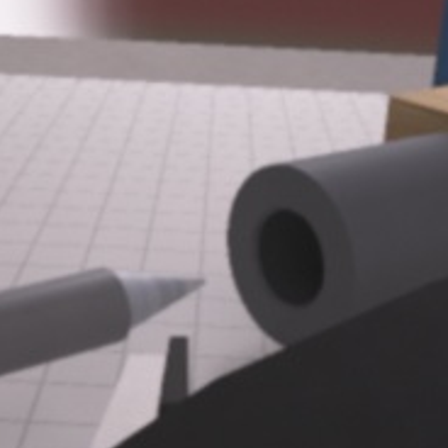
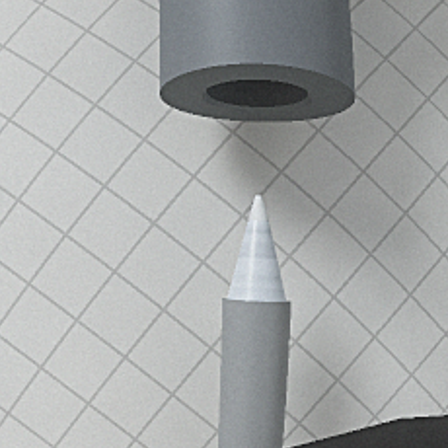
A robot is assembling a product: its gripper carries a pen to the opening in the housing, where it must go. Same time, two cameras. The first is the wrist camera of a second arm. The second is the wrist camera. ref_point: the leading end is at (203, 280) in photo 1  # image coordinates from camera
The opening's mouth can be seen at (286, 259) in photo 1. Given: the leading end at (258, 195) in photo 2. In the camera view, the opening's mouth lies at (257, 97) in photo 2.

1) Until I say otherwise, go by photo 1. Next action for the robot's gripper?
It's lined up and straight, so guide it straight in.
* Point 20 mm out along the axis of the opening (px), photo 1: (178, 287)
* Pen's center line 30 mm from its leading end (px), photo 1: (11, 330)
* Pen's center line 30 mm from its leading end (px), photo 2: (253, 393)
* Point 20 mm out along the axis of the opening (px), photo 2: (257, 224)
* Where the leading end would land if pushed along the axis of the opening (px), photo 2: (258, 97)
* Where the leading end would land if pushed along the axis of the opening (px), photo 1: (286, 259)
